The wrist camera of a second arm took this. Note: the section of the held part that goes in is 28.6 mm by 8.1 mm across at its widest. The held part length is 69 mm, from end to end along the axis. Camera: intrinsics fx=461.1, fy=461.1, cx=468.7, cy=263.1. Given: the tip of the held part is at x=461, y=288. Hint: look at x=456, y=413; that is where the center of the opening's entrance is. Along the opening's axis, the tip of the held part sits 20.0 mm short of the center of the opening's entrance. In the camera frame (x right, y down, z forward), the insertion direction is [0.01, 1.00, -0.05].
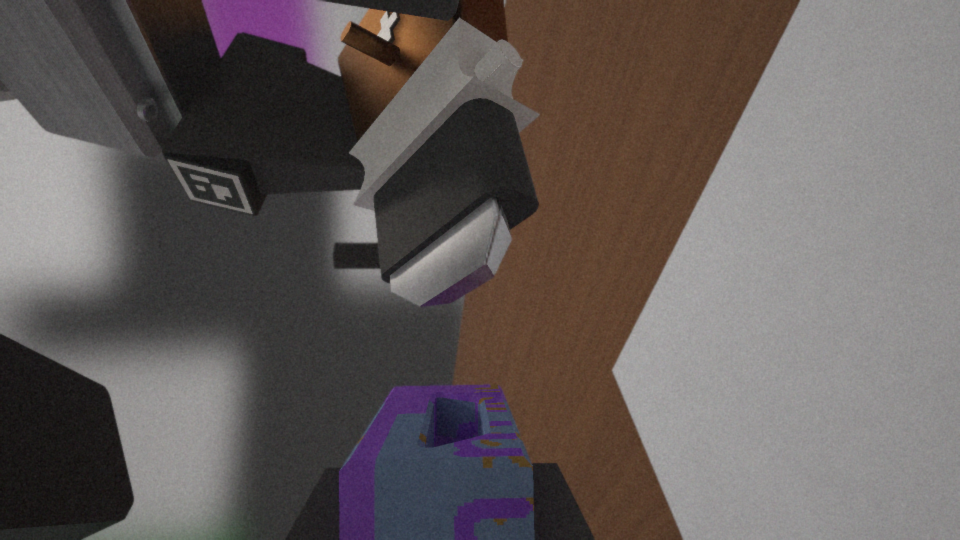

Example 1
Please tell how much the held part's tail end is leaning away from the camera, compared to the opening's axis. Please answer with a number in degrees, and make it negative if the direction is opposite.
23
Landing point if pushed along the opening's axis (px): x=462, y=414
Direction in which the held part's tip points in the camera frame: [0.17, 0.89, -0.43]
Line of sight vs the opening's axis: 75 deg
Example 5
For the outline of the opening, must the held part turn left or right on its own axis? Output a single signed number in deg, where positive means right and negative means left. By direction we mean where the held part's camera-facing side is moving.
-42
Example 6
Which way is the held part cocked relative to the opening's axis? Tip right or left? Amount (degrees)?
Right, 9 deg
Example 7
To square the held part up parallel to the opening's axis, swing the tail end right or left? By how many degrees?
Right, 9 deg
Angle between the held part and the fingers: 71 deg
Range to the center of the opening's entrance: 7.8 cm
